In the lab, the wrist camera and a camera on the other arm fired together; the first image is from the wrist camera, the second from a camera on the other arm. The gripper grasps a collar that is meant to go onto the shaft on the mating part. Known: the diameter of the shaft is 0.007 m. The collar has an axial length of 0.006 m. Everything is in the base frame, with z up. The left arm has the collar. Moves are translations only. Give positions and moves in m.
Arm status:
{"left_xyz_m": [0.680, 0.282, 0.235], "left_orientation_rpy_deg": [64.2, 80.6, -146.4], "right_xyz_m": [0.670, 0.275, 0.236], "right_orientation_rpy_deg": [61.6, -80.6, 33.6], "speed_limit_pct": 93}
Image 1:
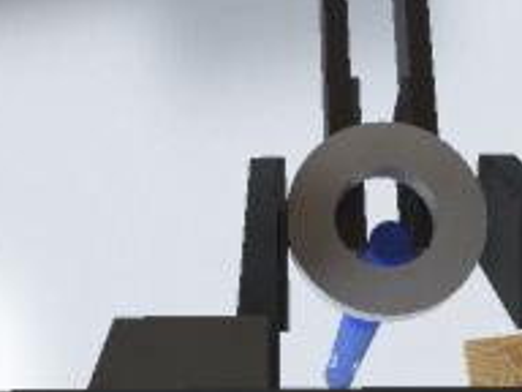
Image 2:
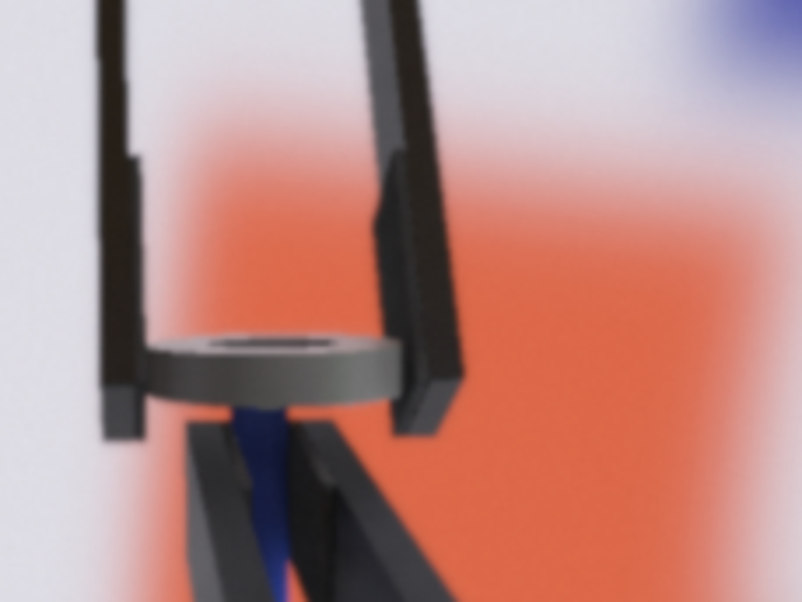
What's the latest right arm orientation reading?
[61.6, -80.6, 33.6]
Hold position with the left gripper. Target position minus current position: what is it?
[0.000, 0.000, 0.000]
